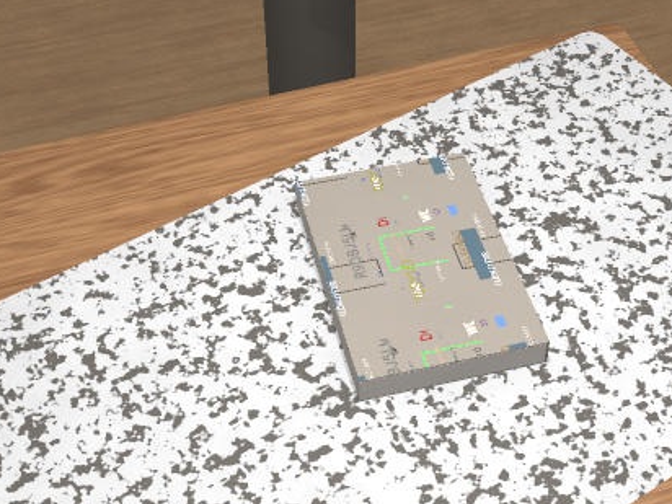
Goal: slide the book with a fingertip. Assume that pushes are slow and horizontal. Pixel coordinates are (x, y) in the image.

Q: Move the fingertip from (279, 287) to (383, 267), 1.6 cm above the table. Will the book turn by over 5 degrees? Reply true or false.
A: false

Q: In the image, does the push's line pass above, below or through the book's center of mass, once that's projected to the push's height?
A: Through it

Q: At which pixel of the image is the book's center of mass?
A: (415, 268)

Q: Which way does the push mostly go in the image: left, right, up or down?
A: right
